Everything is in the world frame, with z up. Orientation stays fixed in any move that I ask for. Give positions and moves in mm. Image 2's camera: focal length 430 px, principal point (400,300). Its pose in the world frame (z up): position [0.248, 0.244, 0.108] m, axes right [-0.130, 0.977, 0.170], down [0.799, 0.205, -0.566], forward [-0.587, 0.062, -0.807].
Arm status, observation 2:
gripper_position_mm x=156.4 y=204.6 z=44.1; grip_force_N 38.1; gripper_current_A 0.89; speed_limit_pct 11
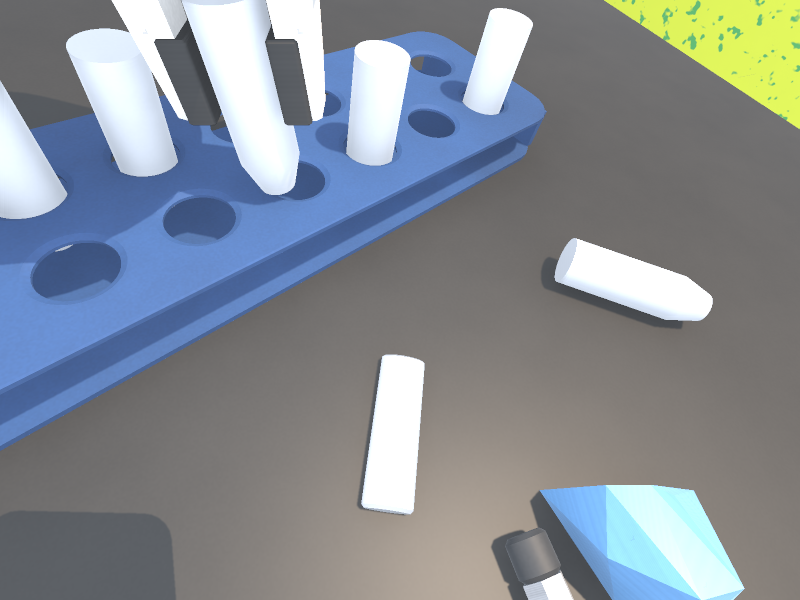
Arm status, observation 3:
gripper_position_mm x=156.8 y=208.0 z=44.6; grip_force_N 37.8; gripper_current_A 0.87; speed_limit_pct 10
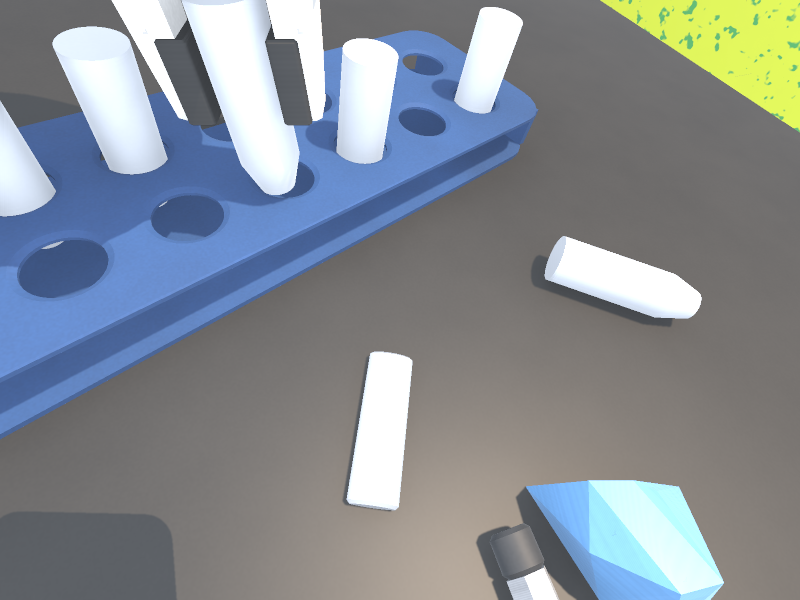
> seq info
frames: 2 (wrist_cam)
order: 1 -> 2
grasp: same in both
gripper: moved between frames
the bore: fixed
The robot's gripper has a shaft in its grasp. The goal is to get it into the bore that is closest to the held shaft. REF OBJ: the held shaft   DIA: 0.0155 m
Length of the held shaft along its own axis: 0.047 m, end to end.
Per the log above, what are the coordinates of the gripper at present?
x=156.8 y=208.0 z=44.6
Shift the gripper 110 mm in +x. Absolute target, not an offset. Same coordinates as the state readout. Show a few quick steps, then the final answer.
Now at x=156.8 y=208.0 z=44.6
Move by x=110.0 y=0.0 z=0.0
x: 156.8 + 110.0 = 266.8
y: 208.0 + 0.0 = 208.0
z: 44.6 + 0.0 = 44.6
Answer: x=266.8 y=208.0 z=44.6
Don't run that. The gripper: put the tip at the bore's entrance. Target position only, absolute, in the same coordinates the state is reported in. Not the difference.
x=149.3 y=207.4 z=41.6
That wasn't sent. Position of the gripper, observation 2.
x=156.4 y=204.6 z=44.1
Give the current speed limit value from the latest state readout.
10%
